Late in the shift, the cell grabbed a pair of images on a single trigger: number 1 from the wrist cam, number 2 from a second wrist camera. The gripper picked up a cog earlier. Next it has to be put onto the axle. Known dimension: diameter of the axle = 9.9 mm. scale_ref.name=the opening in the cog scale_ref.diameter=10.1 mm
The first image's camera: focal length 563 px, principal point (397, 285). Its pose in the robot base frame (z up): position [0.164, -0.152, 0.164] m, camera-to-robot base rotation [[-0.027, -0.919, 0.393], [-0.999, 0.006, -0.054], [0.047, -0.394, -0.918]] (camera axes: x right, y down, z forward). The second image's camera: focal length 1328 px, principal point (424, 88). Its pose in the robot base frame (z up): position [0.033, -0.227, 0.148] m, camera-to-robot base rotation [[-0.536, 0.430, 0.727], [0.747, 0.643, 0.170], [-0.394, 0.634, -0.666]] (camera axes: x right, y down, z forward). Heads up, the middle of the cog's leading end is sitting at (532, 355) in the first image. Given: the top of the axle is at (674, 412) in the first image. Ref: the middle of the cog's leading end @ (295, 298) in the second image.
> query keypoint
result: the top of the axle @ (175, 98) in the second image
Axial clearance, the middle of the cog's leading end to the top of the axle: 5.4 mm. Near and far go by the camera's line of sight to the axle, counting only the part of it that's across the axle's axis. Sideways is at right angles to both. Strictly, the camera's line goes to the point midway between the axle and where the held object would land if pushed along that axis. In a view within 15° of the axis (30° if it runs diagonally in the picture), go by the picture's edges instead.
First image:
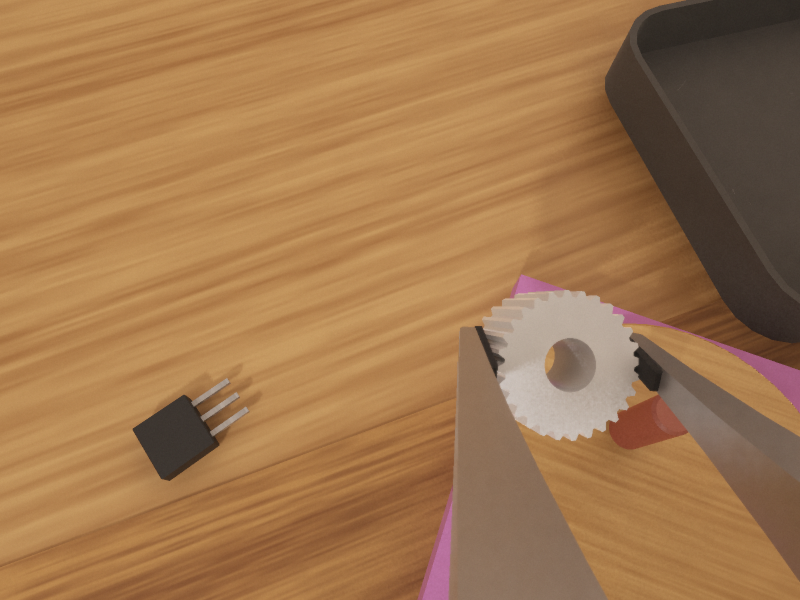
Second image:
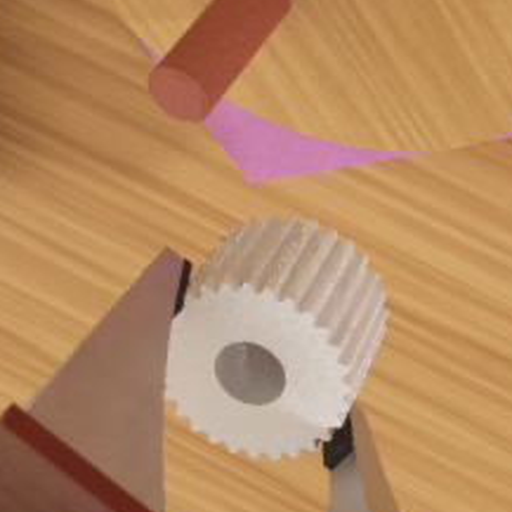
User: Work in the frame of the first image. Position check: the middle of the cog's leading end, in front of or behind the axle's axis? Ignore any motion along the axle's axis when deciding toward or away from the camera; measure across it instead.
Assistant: in front

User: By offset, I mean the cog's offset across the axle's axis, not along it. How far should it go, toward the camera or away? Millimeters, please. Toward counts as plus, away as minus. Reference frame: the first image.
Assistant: -22.9 mm

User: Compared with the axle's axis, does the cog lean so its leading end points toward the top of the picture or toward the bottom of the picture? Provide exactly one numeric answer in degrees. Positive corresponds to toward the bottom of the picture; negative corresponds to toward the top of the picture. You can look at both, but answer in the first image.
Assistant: -21

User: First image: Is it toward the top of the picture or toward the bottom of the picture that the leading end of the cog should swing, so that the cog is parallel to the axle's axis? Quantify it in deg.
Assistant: down, 21 degrees

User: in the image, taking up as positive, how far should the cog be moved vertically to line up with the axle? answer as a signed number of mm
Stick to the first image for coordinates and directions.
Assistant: -25.7 mm
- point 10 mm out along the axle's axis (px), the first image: (699, 403)
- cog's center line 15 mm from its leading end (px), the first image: (561, 362)
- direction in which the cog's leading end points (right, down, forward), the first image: [-0.13, 0.03, 0.99]
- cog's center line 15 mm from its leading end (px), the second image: (260, 356)
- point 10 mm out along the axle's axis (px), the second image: (136, 146)
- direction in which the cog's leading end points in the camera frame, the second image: [0.23, -0.38, 0.90]
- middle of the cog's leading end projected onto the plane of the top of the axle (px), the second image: (311, 272)
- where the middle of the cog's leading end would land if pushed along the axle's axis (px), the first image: (526, 362)

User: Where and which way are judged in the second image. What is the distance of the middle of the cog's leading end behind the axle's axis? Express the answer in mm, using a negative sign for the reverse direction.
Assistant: 16.5

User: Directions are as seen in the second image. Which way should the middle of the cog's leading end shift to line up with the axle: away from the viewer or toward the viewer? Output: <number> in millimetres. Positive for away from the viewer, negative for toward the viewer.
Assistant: -16.5

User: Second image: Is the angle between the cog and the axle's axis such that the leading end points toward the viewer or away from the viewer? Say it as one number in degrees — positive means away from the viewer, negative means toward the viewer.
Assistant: 22

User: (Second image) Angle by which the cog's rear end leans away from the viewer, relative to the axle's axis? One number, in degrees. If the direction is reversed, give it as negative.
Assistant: -22
